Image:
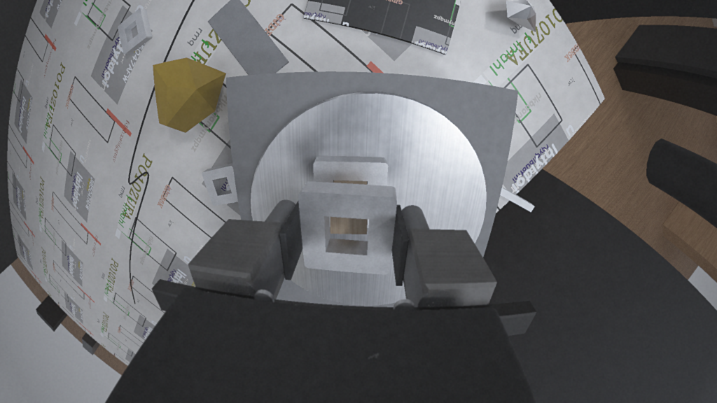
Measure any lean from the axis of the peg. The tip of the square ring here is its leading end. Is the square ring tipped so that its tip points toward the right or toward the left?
Its tip points toward the right.

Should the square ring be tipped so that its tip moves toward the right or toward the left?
Its tip should move toward the left.
